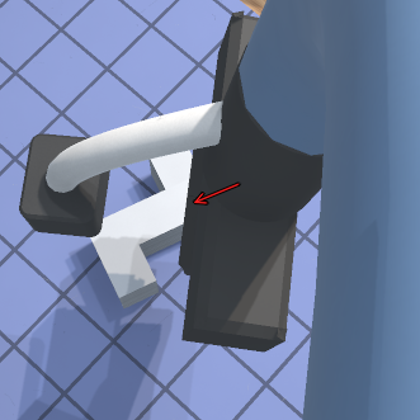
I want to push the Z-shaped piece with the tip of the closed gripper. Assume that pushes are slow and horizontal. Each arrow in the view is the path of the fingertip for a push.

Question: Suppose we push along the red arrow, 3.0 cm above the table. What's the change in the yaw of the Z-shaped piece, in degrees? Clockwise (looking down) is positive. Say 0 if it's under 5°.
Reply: 0
